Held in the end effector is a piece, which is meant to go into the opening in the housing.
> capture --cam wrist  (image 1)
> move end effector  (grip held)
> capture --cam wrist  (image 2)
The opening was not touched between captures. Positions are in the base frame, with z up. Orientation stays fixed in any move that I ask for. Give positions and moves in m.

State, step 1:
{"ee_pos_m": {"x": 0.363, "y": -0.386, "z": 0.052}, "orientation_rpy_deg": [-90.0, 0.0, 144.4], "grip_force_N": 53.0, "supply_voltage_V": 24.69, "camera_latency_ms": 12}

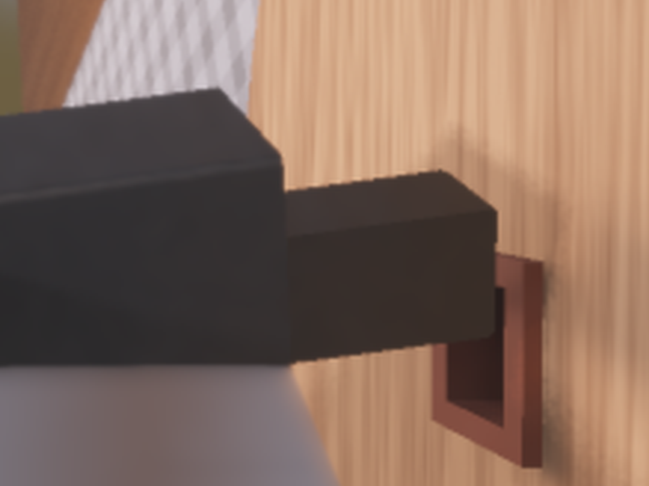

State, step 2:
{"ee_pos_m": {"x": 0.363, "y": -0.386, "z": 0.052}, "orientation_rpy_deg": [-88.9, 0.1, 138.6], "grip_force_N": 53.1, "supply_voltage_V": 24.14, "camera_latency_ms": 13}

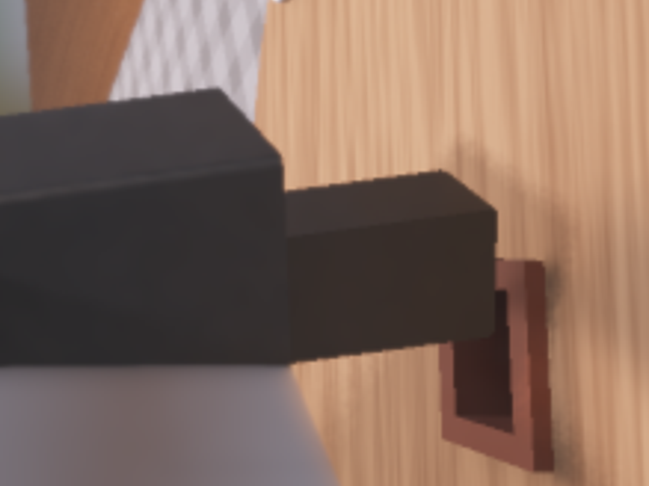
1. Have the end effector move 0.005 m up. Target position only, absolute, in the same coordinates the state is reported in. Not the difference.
{"x": 0.363, "y": -0.386, "z": 0.057}
